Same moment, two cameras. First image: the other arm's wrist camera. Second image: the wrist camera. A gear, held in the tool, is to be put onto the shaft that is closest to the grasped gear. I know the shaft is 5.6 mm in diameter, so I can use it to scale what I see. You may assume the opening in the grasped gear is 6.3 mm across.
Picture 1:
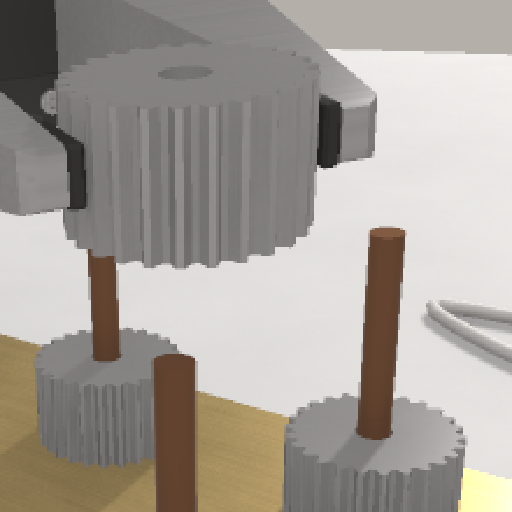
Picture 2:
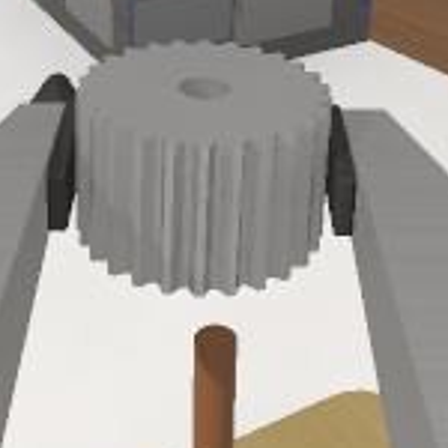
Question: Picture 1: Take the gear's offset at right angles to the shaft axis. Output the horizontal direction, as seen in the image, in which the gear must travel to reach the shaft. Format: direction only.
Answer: left
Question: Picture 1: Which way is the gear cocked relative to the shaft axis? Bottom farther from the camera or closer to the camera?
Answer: Farther
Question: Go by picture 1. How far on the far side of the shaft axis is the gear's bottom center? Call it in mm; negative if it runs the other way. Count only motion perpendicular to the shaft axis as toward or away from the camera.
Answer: 1.9
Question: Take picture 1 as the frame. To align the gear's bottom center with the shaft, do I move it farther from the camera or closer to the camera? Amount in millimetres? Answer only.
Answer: 1.9 mm closer
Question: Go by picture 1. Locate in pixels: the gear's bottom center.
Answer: (186,220)
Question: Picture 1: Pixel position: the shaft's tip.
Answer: (174,362)
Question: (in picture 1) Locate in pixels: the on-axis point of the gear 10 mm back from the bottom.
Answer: (185,140)
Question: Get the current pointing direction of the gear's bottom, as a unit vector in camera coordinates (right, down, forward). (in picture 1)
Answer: [0.09, 0.87, 0.48]
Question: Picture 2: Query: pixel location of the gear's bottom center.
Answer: (199,222)
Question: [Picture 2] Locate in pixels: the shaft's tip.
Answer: (215,339)
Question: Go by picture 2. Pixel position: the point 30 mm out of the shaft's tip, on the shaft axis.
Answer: (221,133)
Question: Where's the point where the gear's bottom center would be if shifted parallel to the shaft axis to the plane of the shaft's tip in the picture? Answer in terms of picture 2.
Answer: (196,344)
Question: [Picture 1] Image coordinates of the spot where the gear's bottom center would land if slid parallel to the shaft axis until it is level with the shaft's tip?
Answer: (188,355)
